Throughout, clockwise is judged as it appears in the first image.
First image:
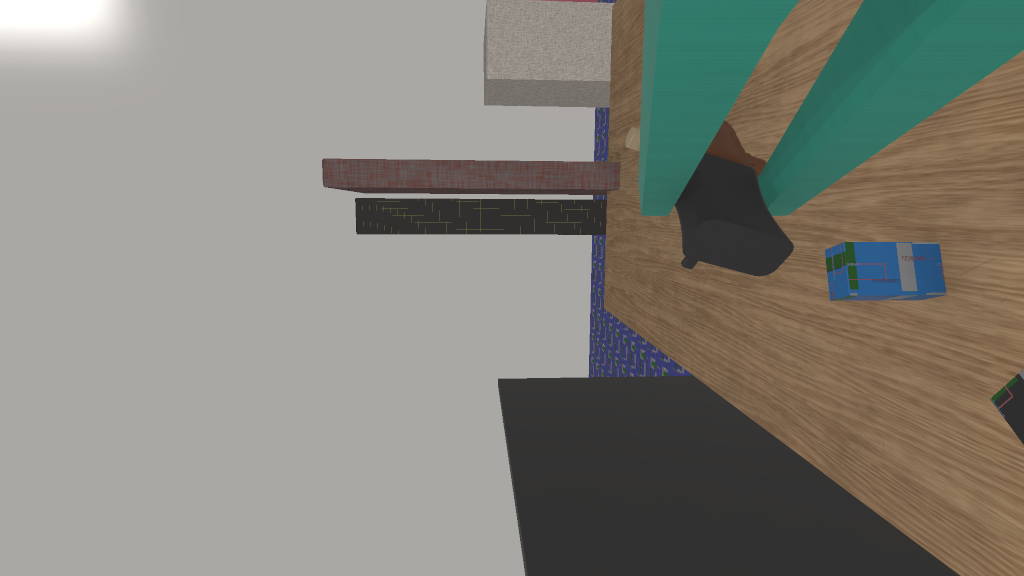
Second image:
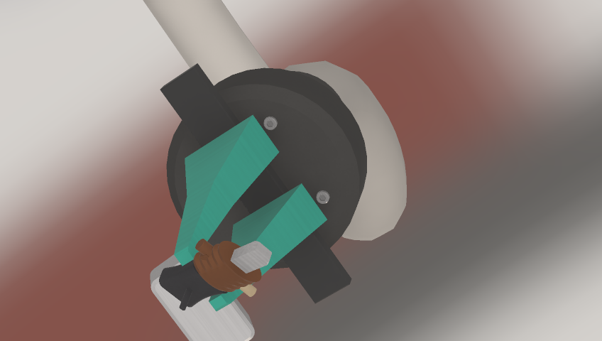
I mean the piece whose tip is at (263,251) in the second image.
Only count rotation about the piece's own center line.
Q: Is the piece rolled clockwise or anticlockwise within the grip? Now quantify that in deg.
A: 19 deg clockwise
